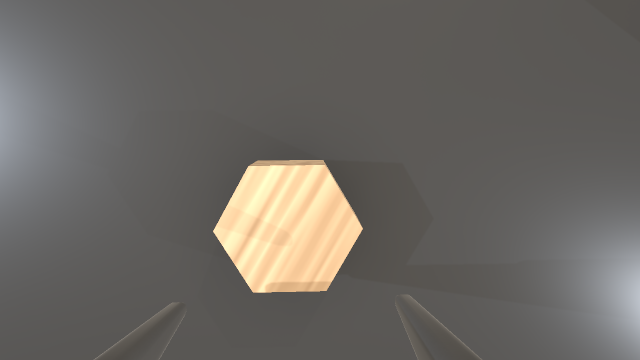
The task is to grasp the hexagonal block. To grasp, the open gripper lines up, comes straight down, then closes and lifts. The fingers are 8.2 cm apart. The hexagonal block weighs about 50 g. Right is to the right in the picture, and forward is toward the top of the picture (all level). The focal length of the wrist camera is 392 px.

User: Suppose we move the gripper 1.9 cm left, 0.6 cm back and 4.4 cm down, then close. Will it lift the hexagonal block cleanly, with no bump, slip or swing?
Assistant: No
